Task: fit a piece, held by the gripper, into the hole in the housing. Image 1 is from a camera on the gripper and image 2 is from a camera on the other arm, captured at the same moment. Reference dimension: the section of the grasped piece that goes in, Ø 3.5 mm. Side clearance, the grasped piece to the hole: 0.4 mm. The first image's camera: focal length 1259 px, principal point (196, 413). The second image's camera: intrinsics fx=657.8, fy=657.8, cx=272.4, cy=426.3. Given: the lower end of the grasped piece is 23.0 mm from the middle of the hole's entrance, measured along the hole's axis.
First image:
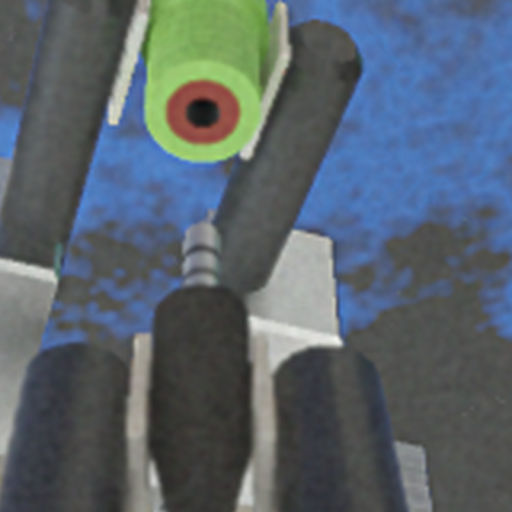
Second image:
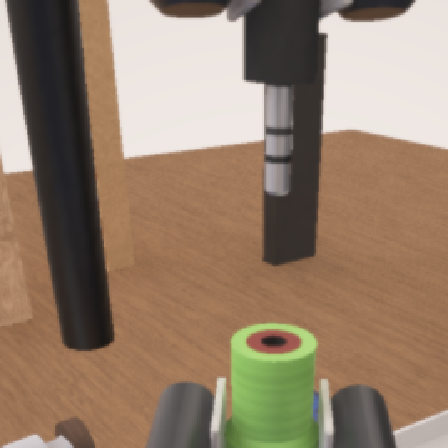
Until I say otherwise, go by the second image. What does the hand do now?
It's lined up and straight, so push it straight in.
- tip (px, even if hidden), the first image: (201, 233)
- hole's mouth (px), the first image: (202, 112)
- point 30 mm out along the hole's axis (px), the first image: (200, 276)
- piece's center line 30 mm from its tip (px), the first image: (201, 441)
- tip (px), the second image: (277, 193)
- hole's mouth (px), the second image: (273, 341)
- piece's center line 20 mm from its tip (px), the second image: (281, 26)
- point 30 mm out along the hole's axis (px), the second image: (277, 139)
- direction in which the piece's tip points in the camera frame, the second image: [-0.02, 0.84, 0.54]
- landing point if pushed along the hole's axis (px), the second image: (274, 341)
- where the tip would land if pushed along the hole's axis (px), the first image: (203, 113)
